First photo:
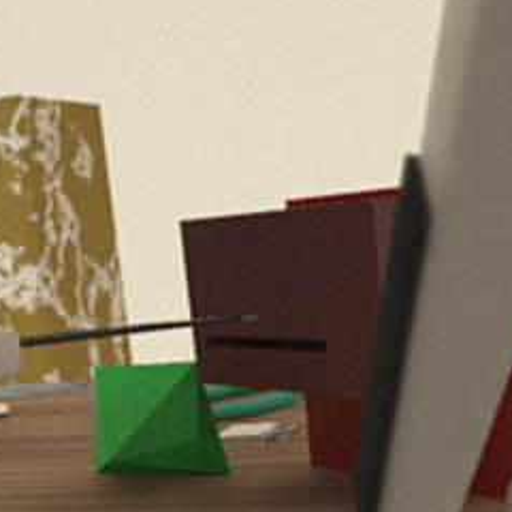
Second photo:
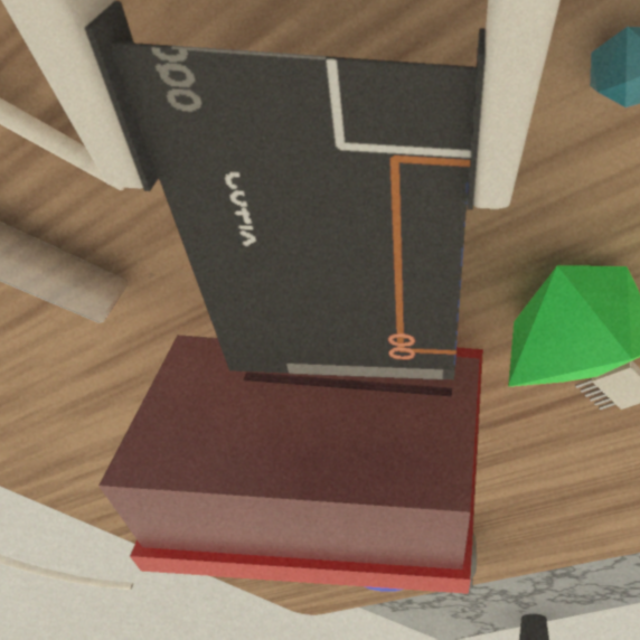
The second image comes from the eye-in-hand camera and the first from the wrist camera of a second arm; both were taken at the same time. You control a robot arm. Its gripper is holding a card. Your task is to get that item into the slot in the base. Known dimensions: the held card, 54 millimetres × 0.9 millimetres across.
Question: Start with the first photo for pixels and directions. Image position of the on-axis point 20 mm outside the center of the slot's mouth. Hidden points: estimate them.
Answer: [191, 355]
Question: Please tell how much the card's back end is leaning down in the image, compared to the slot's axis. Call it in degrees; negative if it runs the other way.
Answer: -1.7
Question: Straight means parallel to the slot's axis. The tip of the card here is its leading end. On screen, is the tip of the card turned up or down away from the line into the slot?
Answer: down
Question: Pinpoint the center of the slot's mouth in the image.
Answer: [261, 343]
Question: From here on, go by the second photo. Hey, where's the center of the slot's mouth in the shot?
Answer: [348, 384]
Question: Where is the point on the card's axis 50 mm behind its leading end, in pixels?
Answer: [321, 227]
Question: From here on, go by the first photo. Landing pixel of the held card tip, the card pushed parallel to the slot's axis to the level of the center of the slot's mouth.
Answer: [255, 312]
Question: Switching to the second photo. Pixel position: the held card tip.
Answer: [343, 374]
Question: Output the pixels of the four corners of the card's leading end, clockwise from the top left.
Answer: [236, 368], [448, 376], [448, 379], [235, 371]
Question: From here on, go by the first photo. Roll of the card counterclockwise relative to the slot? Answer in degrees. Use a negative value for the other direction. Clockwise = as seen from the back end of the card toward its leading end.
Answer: 2.5
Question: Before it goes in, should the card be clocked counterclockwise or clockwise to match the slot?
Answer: clockwise
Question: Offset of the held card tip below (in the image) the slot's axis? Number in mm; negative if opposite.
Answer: -7.7
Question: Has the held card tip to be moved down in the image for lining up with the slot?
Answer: Yes
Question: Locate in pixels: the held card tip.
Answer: [199, 321]
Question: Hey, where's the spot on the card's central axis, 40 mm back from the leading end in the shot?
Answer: [46, 339]
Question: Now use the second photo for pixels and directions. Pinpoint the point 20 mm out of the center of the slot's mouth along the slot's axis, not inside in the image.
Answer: [343, 338]
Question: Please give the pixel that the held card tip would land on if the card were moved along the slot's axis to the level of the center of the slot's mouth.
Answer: [347, 409]
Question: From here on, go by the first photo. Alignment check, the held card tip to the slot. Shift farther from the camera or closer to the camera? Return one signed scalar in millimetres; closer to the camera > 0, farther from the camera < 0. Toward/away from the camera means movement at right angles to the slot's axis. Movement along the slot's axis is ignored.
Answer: 0.6
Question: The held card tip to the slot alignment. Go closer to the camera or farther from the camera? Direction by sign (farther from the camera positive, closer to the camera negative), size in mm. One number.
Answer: -0.6
